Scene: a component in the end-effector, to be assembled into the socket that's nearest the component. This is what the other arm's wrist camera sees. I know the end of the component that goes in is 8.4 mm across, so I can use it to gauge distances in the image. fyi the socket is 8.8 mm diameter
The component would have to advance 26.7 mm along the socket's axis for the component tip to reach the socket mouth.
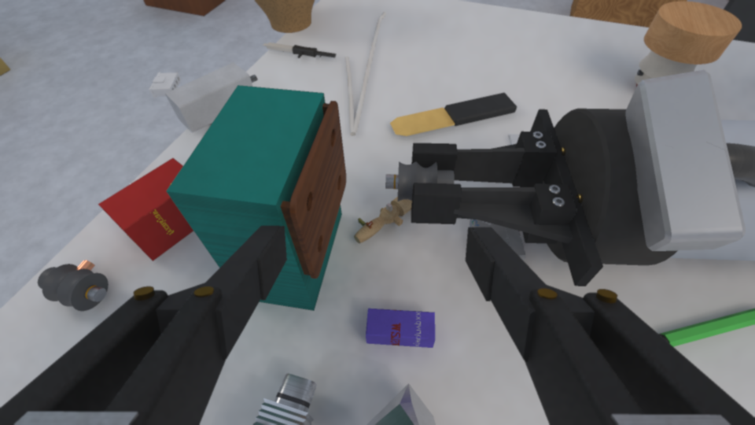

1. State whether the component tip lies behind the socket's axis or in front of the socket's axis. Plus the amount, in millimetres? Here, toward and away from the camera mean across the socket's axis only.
Unclear from this view: probably between 10.0 mm in front and 1.0 mm behind. I'd look again from closer, or from another side.
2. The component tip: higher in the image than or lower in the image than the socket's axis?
higher
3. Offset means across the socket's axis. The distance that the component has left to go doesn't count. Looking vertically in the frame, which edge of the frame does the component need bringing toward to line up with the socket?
The bottom edge
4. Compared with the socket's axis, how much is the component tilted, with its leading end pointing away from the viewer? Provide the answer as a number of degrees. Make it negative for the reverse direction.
-4
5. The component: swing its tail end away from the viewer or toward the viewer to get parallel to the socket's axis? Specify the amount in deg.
4° toward
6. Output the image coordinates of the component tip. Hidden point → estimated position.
x=385, y=181
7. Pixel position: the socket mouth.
x=339, y=182
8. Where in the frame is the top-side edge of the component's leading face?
x=385, y=174
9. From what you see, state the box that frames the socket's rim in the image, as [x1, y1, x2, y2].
[337, 175, 341, 190]
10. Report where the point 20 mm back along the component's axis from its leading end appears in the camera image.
x=421, y=182
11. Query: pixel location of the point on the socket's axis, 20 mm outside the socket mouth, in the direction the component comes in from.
x=373, y=186
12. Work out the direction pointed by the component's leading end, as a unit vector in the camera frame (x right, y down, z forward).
[-1.00, -0.03, 0.05]
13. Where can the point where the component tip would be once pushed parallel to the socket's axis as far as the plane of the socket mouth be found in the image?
x=339, y=176
